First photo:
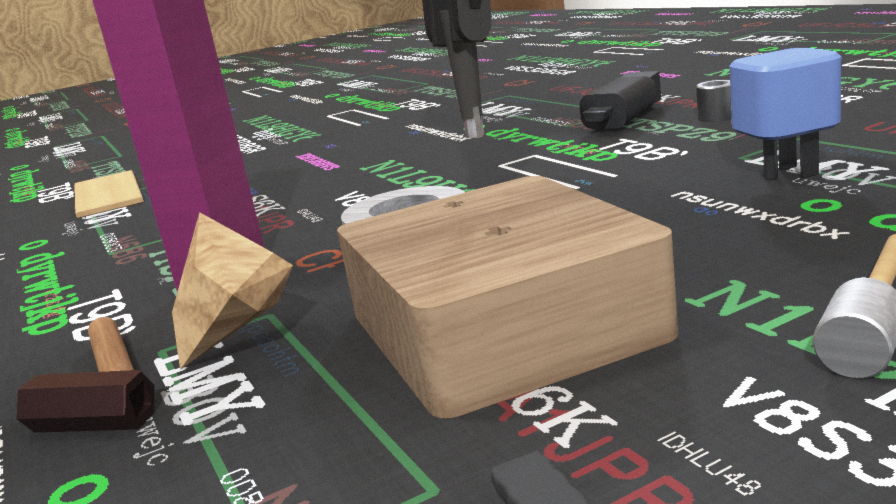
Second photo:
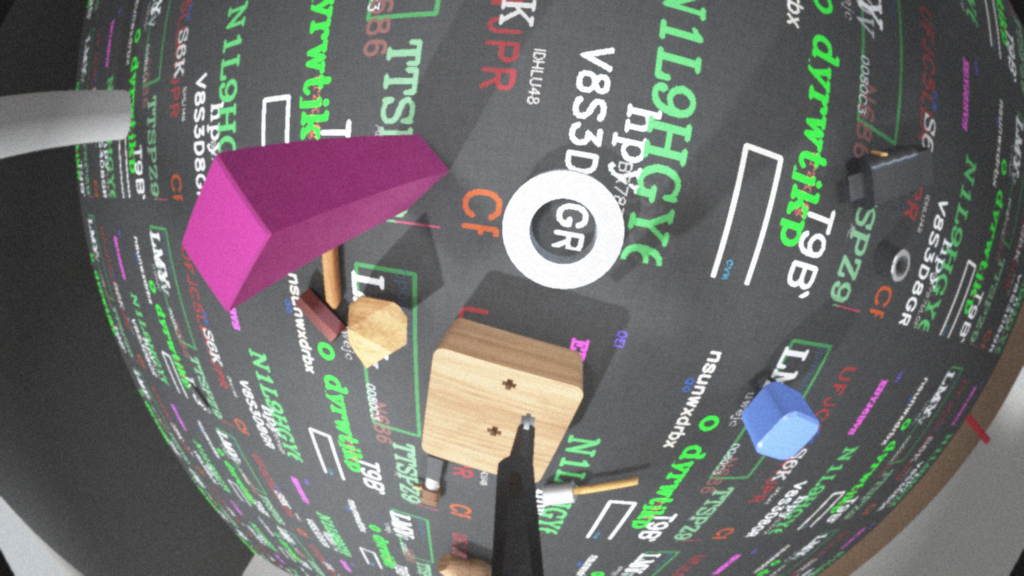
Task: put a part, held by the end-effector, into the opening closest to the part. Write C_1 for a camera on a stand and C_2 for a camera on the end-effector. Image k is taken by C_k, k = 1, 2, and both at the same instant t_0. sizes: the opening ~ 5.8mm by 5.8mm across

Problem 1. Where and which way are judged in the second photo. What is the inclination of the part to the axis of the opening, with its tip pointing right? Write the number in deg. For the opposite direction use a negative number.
0
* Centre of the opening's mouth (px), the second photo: (509, 384)
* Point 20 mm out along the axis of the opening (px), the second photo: (500, 418)
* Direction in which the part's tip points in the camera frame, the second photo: [0.15, -0.40, 0.91]
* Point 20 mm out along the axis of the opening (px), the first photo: (442, 135)
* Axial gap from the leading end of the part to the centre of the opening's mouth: 17 mm
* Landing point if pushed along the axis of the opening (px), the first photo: (483, 195)
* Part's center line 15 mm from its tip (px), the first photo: (467, 82)
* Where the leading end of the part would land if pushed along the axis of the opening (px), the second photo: (533, 388)
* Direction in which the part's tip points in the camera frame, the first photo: [0.15, 0.93, 0.34]
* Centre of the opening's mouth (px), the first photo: (453, 204)
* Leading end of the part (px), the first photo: (474, 136)
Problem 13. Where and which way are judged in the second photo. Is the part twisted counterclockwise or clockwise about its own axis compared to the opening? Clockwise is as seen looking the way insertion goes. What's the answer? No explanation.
Counterclockwise
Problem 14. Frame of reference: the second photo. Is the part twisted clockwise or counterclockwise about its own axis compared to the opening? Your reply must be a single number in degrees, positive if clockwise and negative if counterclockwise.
-10
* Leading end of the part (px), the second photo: (528, 417)
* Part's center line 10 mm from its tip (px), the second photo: (524, 437)
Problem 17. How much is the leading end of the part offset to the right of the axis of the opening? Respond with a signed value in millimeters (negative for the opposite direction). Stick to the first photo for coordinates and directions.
9
